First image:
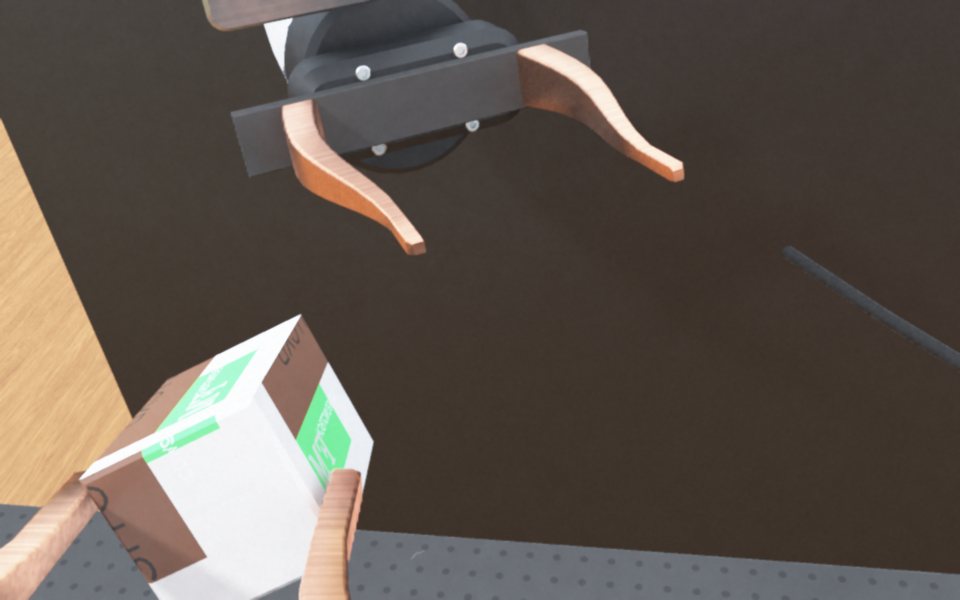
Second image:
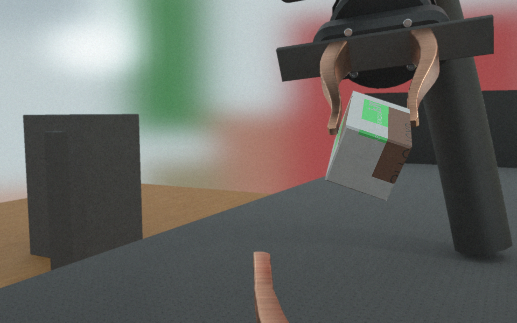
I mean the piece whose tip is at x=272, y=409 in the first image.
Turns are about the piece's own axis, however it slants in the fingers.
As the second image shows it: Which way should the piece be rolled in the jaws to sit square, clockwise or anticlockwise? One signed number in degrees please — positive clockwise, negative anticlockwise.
-27
